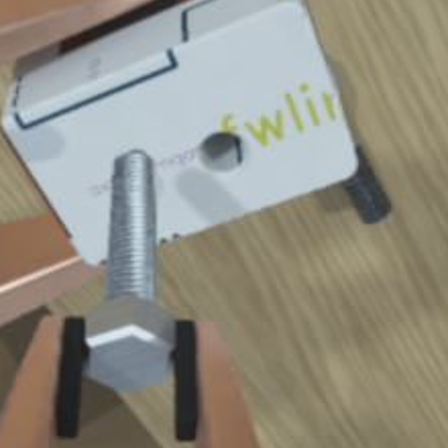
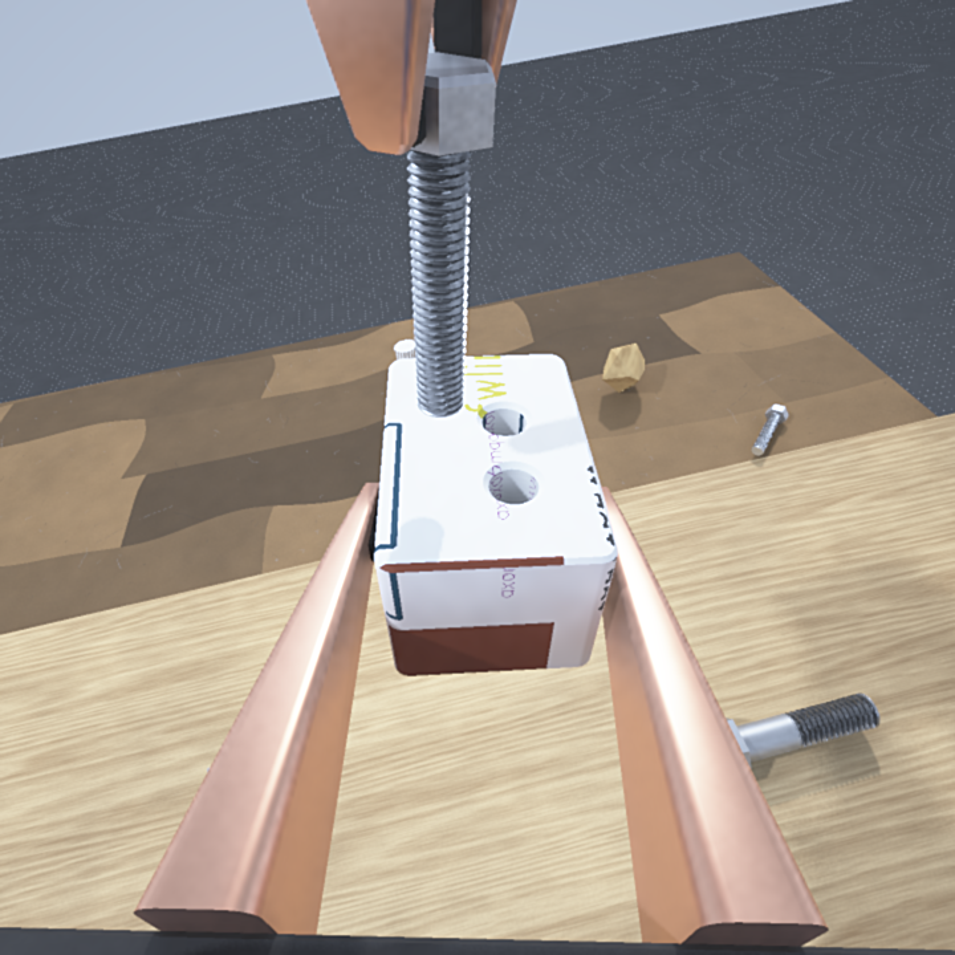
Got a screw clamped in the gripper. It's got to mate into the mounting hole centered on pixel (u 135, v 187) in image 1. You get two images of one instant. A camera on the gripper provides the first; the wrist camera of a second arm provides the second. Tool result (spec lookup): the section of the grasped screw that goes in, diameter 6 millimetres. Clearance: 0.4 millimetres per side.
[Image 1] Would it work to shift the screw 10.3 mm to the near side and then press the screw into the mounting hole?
No. That move goes the wrong way. Swing the screw's back end 2° to the near side, pivoting on its leading end. Move the screw 10.3 mm to the far side. Then slide it straight in.
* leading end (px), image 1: [134, 165]
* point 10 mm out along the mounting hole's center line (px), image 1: [134, 228]
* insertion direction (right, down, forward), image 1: [-0.01, -0.68, 0.73]
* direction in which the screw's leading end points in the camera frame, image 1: [-0.01, -0.71, 0.71]
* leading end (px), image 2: [440, 404]
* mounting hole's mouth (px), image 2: [514, 482]
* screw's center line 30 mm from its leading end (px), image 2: [438, 140]
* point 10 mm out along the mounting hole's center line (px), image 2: [517, 423]
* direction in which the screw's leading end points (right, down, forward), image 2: [-0.04, 0.70, 0.71]
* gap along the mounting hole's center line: 9.9 mm
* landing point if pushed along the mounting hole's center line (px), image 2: [443, 462]
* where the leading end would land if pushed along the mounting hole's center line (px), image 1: [136, 126]

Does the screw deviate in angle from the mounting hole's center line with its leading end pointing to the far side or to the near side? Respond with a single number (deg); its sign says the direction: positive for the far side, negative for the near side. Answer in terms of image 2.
1
